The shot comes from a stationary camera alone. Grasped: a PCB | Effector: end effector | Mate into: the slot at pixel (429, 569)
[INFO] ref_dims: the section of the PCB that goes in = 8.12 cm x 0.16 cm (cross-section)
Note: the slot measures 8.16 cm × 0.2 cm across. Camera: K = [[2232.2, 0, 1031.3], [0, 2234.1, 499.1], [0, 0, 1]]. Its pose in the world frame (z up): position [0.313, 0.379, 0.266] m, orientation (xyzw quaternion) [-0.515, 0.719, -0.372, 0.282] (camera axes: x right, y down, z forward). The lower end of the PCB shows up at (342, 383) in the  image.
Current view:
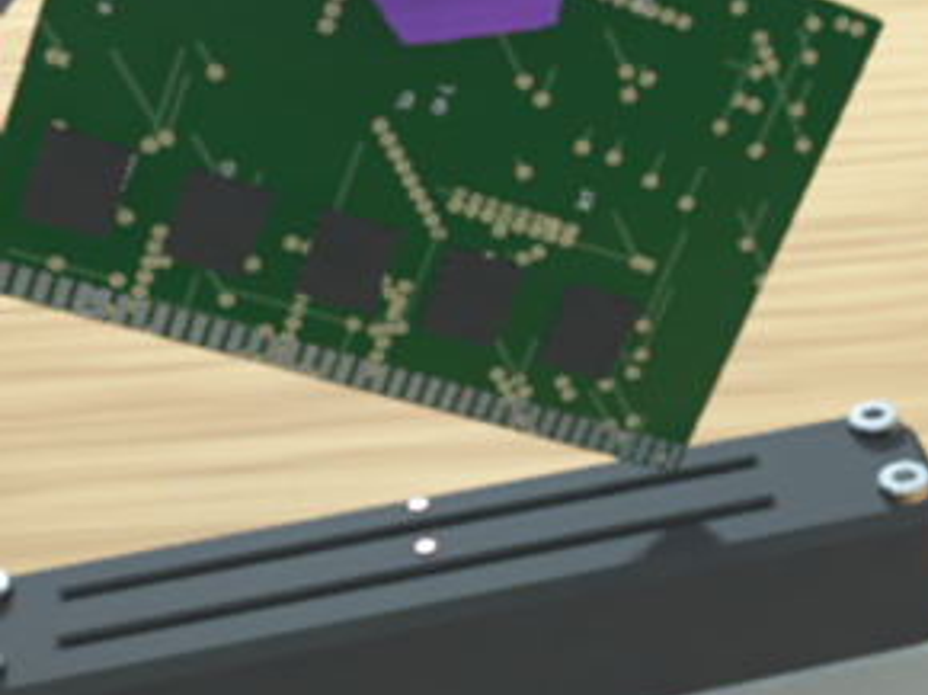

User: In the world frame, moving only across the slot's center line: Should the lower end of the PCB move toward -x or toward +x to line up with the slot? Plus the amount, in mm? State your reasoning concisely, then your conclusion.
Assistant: Move to the right ≈ 4.9 mm, along [0.03, -1.00, 0.00]
Move further from the camera ≈ -6.8 mm, along [1.00, 0.03, 0.00]
x: 4.9 × 0.03 + -6.8 × 1.0 = -6.7 mm
Answer: -x, 6.7 mm
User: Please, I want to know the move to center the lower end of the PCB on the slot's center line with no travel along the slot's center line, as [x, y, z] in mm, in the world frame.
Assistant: [-6.6, -5.1, 0.0]
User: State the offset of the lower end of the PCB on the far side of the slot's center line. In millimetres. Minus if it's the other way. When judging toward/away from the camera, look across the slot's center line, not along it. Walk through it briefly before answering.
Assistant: Bottom at (342, 383), slot at (429, 569)
Gap along the axis ≈ 22.6 mm
Pushed straight in, it lands at (380, 546)
Its miss has a component of 32.2 px further from the camera
Scale that way ≈ 4.76 px/mm
Offset = 32.2 / 4.76 = 6.8 mm
Answer: 6.8
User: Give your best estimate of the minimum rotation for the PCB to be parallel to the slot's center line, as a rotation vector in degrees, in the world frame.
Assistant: [-29, 0, 0]
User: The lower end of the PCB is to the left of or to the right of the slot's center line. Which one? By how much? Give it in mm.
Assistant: Left, 4.9 mm
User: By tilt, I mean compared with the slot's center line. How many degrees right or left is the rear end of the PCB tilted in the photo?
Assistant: 29° right.
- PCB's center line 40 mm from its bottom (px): (466, 67)
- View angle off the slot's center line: 56°
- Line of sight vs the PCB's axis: 64°
